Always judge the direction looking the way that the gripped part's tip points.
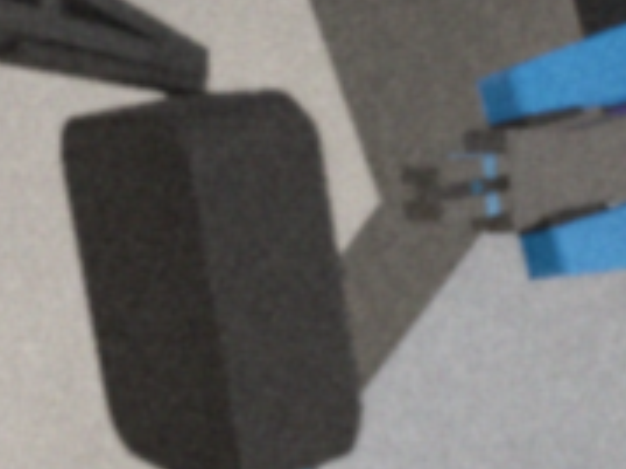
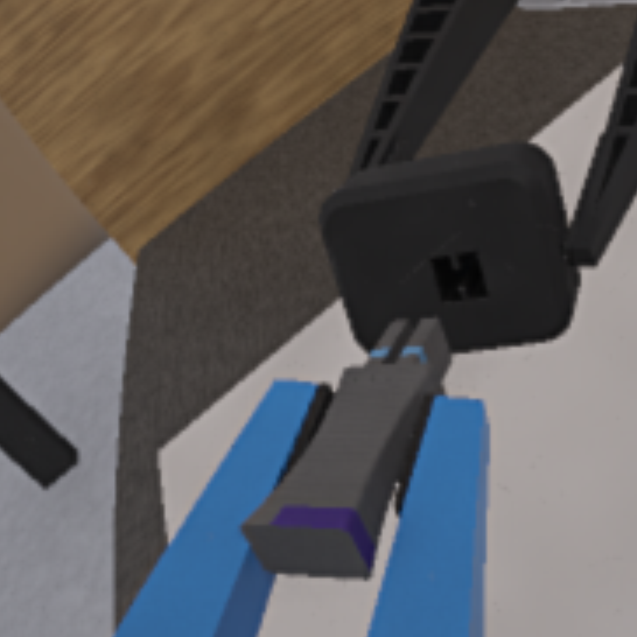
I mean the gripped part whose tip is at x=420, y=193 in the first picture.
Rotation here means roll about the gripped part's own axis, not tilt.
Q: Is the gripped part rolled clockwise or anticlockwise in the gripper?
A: Anticlockwise

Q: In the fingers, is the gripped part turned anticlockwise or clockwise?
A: Anticlockwise
